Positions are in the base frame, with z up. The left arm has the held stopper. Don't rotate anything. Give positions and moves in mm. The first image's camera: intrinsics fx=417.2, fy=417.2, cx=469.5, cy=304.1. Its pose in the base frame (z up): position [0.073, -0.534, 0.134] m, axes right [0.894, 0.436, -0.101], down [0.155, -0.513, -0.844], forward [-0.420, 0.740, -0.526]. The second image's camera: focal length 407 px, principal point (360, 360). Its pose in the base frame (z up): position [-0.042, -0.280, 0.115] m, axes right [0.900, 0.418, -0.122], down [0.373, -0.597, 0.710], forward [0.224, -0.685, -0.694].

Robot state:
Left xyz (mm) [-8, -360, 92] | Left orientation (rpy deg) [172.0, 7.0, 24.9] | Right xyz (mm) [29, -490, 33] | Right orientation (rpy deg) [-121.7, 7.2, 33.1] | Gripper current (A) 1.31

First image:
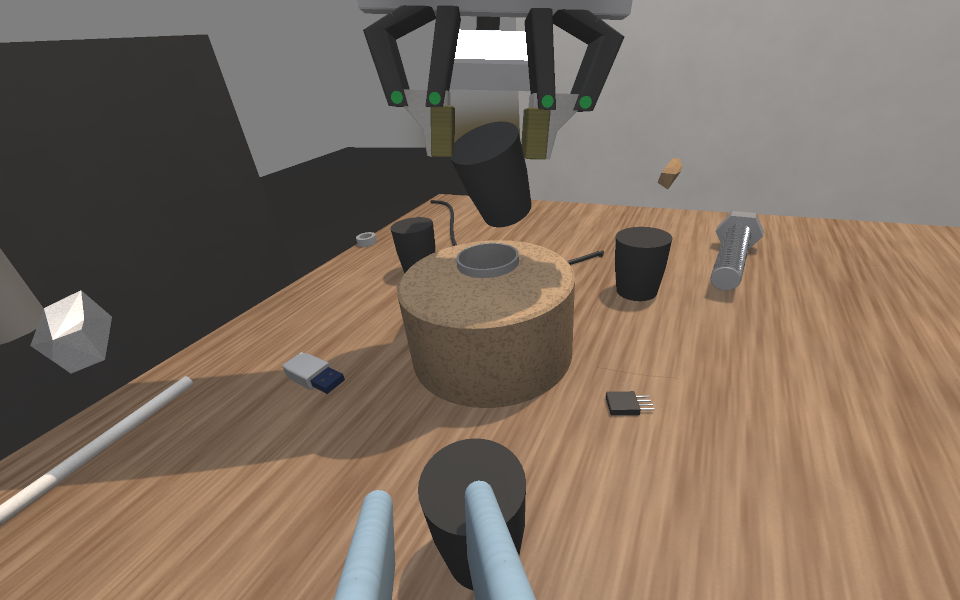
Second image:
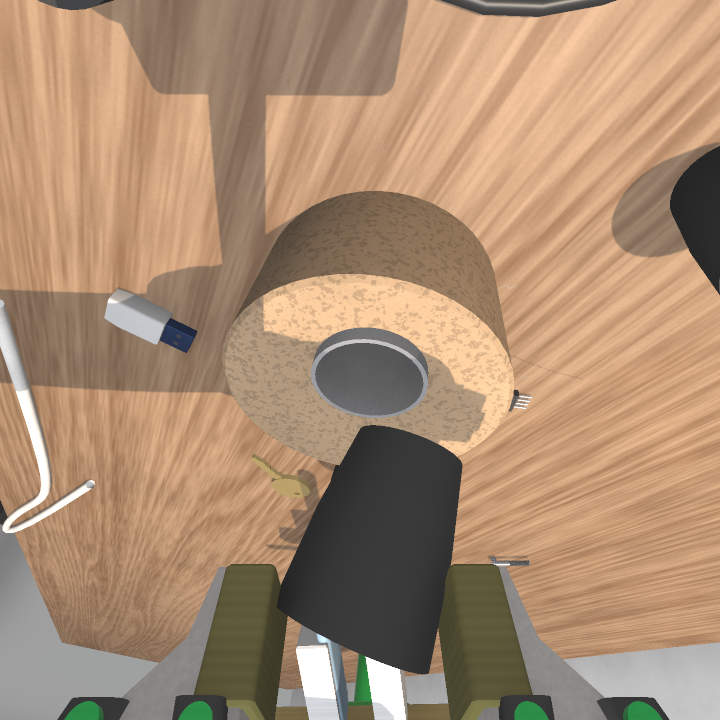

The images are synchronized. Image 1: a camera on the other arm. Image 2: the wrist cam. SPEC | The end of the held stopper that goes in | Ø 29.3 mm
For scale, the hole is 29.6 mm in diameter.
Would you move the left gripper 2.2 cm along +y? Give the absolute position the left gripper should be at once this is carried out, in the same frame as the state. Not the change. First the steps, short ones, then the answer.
Now at [-8, -360, 92]
Move by [0, 22, 0]
x: -8 + 0 = -8
y: -360 + 22 = -338
z: 92 + 0 = 92
Final answer: [-8, -338, 92]

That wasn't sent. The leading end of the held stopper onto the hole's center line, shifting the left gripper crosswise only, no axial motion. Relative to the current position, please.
[-9, -8, 0]

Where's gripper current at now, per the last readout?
1.31 A
